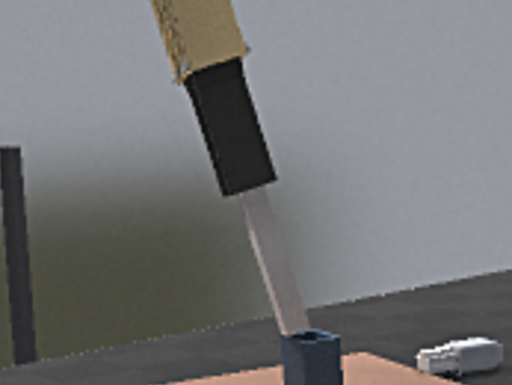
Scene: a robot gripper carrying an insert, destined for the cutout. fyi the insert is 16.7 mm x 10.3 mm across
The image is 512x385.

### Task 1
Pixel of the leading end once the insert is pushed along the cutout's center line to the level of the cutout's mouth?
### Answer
(296, 336)

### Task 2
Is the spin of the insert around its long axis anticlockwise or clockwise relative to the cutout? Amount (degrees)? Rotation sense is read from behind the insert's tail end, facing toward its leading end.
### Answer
Can't tell exactly from this view: somewhere between 26° clockwise and 10° anticlockwise. A closer look or another angle would help.

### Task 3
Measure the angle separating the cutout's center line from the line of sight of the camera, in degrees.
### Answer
79°

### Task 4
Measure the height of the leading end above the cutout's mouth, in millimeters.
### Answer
2.3 mm

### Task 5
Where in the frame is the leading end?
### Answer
(296, 331)

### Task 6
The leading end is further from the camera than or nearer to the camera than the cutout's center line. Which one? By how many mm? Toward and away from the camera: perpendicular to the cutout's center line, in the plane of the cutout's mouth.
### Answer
Hard to tell from this view: probably between 11.0 mm nearer and 17.0 mm further. I'd look again from closer, or from another side.

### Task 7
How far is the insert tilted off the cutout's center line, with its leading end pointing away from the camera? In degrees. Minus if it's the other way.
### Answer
-4

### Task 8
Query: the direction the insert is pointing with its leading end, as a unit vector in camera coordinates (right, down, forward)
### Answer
[0.31, 0.95, -0.02]

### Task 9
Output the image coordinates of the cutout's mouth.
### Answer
(310, 336)

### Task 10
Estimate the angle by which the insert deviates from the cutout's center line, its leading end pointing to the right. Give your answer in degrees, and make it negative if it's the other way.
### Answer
14

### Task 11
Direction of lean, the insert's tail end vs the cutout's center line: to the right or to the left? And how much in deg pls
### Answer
Left, 14°

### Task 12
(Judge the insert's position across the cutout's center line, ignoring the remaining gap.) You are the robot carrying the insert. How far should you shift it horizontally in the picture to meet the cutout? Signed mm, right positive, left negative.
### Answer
+5.8 mm

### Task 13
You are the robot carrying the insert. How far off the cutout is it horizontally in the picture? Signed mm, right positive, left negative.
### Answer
-5.8 mm

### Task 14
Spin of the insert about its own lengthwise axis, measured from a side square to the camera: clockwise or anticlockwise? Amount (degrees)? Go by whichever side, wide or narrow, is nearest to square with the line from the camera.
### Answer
Unclear from this view: probably between 1° anticlockwise and 37° anticlockwise. A closer look or another angle would help.
